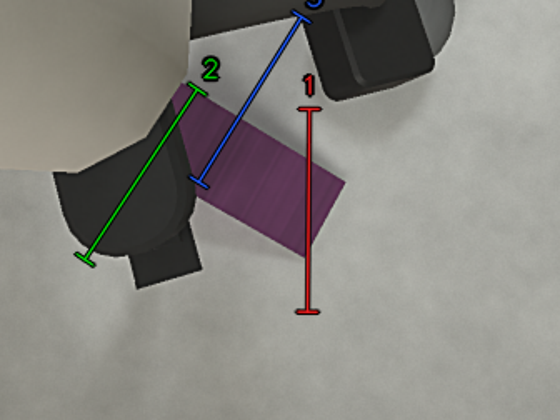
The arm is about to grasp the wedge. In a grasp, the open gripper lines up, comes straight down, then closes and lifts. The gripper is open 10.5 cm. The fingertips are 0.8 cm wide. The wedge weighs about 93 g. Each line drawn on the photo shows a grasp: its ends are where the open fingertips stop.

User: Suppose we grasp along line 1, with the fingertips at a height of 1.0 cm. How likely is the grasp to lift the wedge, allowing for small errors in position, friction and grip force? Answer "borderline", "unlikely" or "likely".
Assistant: unlikely
